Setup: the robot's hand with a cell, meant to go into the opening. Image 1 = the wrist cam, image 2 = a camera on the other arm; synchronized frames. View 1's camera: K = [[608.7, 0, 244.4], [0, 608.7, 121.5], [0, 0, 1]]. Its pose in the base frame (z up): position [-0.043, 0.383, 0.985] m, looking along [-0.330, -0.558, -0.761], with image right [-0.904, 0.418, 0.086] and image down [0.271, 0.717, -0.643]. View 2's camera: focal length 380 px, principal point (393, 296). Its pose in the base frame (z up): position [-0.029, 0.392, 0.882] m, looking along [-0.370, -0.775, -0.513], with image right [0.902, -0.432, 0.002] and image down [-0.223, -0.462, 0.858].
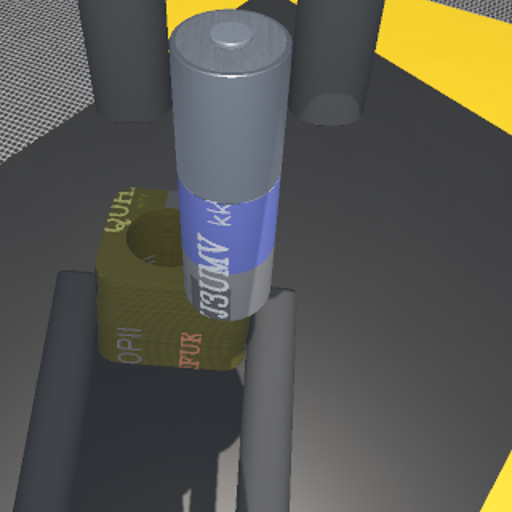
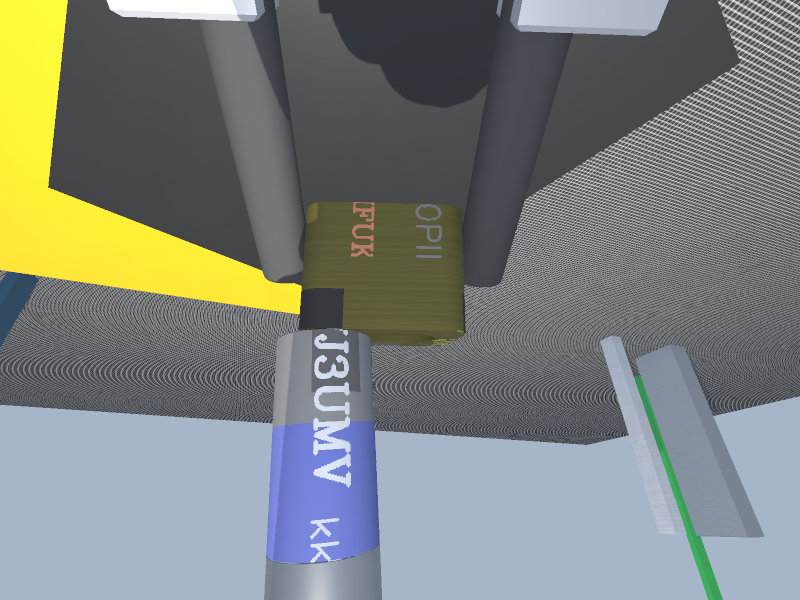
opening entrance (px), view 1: (169, 235)
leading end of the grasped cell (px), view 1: (227, 283)
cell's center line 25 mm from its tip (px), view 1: (228, 215)
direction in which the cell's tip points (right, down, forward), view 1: [-0.03, 0.76, 0.65]
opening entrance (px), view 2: (394, 338)
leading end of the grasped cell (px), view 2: (324, 340)
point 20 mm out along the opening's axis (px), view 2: (393, 414)
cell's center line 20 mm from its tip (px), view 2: (324, 433)
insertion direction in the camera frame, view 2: [0.01, -0.97, 0.23]
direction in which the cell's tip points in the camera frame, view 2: [-0.06, -0.93, 0.36]
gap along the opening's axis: 2.9 mm
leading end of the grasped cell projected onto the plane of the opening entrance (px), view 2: (325, 327)
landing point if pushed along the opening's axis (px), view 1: (226, 291)
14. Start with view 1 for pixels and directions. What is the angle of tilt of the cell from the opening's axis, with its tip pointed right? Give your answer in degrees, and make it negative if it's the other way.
4
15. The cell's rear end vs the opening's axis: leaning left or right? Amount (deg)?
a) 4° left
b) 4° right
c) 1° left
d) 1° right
a
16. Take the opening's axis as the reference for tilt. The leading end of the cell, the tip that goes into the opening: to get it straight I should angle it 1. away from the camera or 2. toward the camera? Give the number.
2
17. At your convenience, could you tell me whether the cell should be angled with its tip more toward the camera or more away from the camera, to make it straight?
Toward
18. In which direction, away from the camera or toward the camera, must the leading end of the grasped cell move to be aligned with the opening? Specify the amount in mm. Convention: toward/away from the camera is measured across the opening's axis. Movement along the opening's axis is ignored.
away, 18.3 mm
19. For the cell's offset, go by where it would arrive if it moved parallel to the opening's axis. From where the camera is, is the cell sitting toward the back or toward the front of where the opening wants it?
front
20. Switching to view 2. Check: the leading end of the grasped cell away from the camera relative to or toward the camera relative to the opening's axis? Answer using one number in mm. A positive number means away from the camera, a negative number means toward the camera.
-17.0
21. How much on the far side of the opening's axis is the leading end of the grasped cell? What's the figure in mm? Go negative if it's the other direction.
-17.0
